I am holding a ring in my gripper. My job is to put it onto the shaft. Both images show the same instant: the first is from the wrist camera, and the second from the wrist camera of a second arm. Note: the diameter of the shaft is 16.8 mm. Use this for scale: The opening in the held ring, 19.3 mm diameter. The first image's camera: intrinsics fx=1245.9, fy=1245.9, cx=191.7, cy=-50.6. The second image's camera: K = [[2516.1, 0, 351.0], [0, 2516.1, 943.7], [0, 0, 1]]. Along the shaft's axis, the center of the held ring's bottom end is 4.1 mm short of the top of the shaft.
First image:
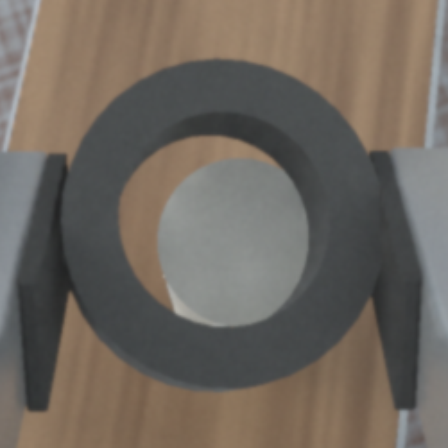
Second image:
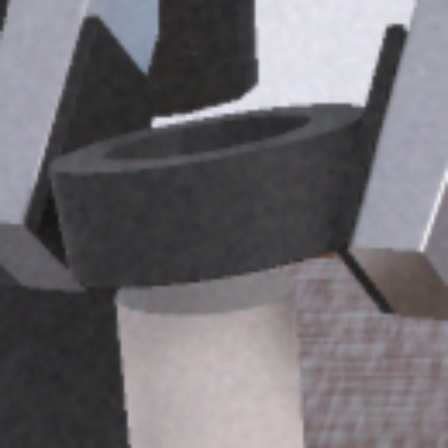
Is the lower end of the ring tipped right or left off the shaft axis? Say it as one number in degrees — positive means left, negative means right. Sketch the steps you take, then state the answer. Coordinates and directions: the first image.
Lower end at [212, 232]
10 mm back along its center line: [225, 216]
If it were straight, that would be at [211, 214]
The difference has a component of 13.9 px right
At about 11.05 px/mm, that's 13.9 / 11.05 = 1.3 mm
Its upper end leans asin(1.3 / 10) = 7° that way, so its lower end points left
=> 7
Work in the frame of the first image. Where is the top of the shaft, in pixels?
[240, 240]
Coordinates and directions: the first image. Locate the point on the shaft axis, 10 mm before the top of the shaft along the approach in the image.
[242, 223]
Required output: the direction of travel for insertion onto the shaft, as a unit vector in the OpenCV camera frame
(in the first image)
[0.02, 0.38, 0.93]
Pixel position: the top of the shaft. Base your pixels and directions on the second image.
[204, 290]
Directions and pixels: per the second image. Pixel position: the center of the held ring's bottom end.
[227, 248]
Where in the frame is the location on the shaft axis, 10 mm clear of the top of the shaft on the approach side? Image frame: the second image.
[196, 182]
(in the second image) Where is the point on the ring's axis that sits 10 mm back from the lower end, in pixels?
[207, 138]
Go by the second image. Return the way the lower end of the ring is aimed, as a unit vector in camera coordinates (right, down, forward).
[0.16, 0.89, 0.42]
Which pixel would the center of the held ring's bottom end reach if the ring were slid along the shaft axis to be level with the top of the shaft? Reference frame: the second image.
[230, 292]
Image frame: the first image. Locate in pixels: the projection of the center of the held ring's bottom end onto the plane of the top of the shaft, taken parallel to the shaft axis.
[212, 239]
